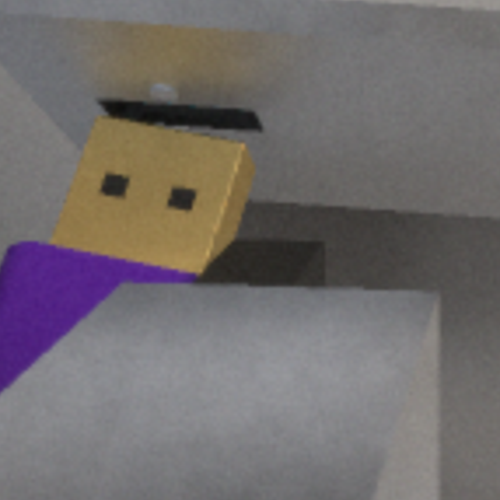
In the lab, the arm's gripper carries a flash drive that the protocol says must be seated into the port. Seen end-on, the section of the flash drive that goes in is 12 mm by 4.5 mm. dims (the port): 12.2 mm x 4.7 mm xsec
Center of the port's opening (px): (182, 115)
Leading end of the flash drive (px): (178, 140)
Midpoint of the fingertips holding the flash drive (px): (118, 319)
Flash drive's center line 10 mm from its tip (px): (139, 255)
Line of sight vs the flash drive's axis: 66 deg
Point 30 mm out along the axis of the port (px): (130, 498)
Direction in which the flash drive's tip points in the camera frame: [0.20, -0.92, 0.34]
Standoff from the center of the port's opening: 2 mm
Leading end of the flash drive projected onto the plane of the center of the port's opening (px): (181, 115)
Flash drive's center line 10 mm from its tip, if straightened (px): (161, 263)
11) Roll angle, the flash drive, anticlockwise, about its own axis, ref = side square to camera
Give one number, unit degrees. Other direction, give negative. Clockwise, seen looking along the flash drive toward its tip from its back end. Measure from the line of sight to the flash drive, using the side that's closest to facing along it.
22
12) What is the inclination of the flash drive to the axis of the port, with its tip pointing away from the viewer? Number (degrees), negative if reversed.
5
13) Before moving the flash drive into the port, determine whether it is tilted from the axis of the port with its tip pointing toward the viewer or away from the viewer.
Away
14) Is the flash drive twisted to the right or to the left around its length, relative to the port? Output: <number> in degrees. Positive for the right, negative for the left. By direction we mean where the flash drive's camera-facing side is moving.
-2
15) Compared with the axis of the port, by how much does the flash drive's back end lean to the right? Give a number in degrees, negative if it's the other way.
-10
